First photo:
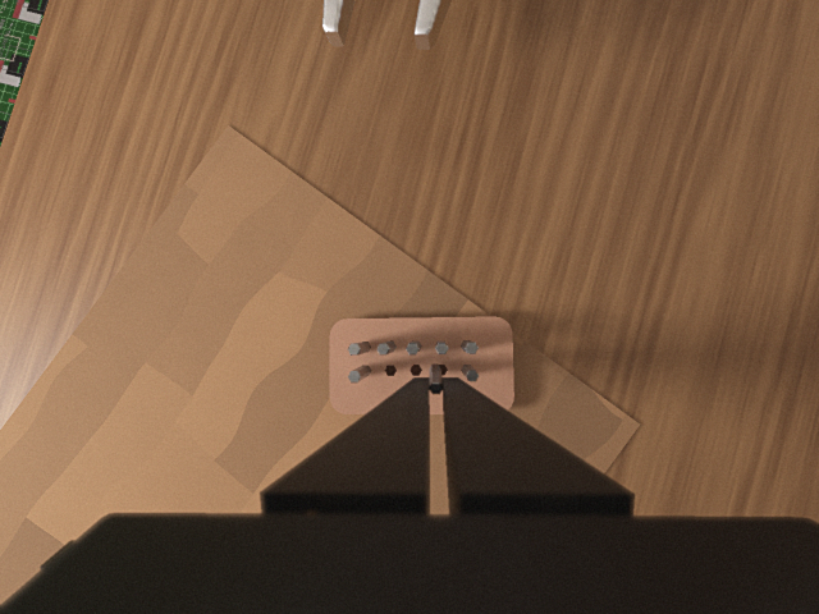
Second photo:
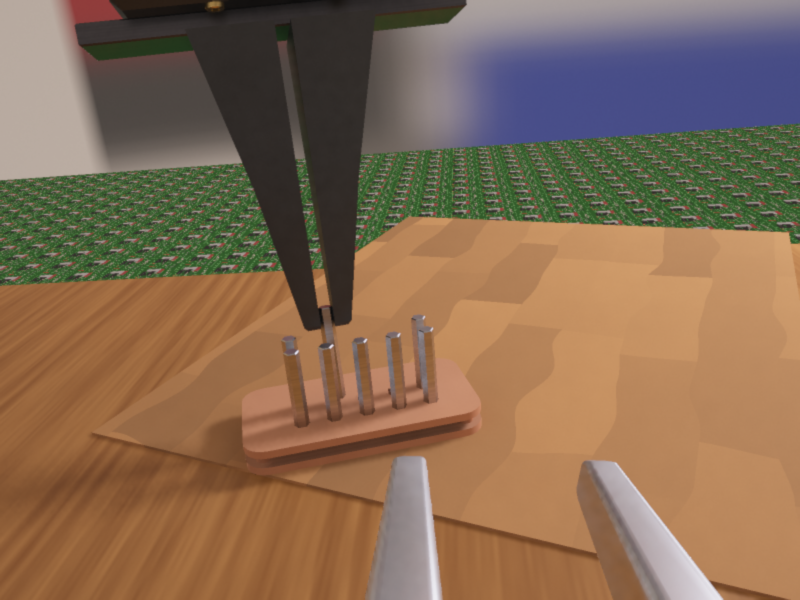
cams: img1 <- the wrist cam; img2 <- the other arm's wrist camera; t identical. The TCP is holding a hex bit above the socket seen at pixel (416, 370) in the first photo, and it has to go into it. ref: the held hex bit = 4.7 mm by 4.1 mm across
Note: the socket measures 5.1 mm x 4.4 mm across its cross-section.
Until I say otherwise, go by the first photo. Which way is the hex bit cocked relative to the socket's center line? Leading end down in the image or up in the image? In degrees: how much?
Up, 7.5°

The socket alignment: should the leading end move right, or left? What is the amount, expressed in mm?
Left, 7.6 mm

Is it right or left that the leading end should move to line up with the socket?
Left

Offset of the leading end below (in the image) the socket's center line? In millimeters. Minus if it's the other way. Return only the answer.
-0.8

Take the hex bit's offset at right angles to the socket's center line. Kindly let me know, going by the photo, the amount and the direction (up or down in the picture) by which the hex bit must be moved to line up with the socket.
Down, 0.8 mm

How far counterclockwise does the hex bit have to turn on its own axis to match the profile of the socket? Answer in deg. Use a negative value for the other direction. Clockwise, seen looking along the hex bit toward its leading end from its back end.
0.0

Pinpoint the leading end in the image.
x=435, y=368

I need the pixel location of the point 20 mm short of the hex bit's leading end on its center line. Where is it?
x=435, y=381

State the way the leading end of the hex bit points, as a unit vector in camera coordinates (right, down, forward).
[0.05, -0.08, 1.00]

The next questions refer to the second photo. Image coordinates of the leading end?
x=338, y=397

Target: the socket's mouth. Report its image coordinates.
x=362, y=396

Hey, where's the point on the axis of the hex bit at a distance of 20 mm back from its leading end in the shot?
x=329, y=338

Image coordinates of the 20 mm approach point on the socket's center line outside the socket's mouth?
x=355, y=341

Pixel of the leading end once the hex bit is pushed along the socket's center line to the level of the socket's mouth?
x=339, y=402

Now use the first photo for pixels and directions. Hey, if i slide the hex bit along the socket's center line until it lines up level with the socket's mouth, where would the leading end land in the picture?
x=435, y=368
